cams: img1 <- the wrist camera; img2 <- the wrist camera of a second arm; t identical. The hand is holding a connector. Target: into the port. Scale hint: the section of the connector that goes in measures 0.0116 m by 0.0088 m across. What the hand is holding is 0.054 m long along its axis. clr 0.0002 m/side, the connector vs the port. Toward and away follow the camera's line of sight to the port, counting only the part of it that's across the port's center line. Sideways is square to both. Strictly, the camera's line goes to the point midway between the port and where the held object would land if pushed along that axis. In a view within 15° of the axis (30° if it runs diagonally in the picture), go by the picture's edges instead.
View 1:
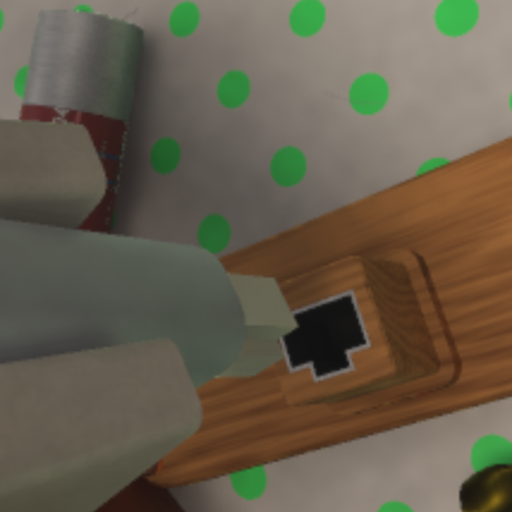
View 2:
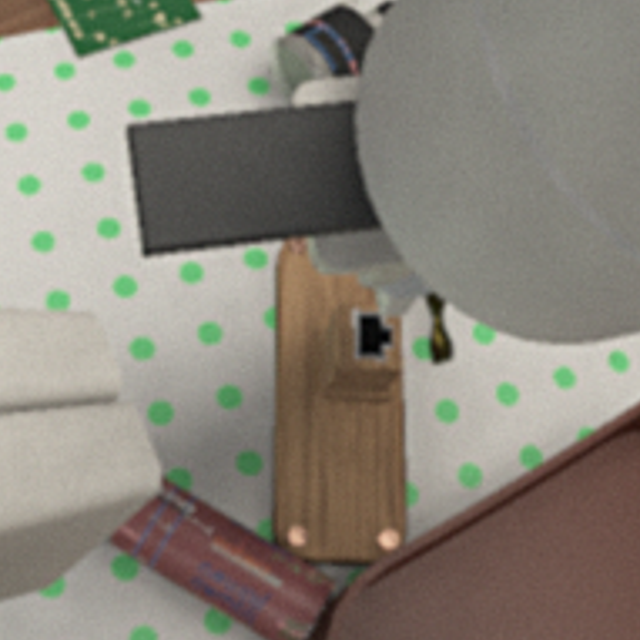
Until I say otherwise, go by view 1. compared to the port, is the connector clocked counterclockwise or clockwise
counterclockwise
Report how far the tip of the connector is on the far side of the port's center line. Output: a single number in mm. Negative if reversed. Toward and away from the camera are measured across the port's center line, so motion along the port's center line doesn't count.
-1.1
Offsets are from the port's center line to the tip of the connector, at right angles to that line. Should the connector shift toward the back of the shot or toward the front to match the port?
Toward the back
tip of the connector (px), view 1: [250, 325]
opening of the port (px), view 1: [320, 331]
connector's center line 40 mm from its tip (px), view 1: [26, 317]
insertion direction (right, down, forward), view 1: [0.63, 0.16, 0.76]
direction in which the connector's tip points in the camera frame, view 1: [0.63, 0.17, 0.76]
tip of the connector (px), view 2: [388, 294]
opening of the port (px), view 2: [369, 335]
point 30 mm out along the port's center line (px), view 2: [399, 282]
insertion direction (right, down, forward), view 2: [0.00, 0.47, 0.88]
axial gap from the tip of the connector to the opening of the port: 20.7 mm
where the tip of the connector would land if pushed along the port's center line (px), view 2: [368, 330]
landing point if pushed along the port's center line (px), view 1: [328, 326]
